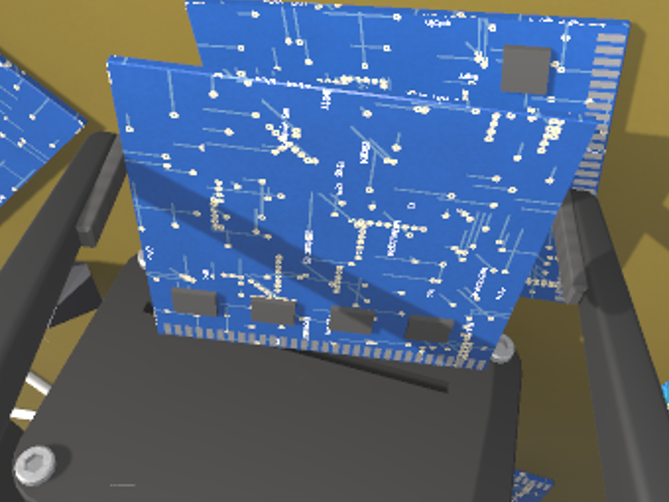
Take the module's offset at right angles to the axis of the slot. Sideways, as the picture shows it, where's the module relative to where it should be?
Too far right
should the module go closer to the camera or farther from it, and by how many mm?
farther from the camera, 3.6 mm
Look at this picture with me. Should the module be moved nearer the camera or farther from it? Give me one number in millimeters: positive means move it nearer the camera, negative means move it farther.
-3.6 mm
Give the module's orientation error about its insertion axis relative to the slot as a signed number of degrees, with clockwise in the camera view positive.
-9°
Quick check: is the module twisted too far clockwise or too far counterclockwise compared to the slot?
counterclockwise
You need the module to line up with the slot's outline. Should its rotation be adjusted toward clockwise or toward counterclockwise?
It should be adjusted toward clockwise.
